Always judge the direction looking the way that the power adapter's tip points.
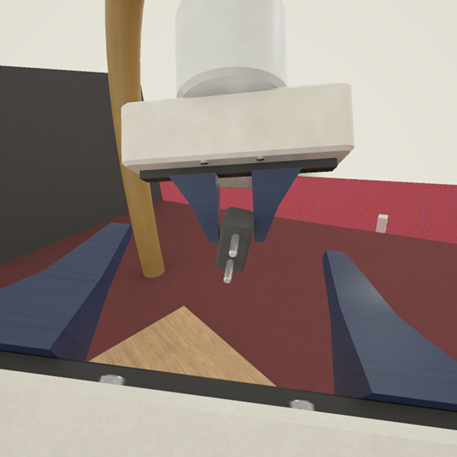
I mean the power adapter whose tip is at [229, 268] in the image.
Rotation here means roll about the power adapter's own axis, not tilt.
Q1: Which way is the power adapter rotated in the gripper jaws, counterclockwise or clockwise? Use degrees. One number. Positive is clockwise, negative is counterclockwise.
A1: -14
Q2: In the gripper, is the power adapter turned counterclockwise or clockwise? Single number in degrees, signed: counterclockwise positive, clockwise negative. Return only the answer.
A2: +14
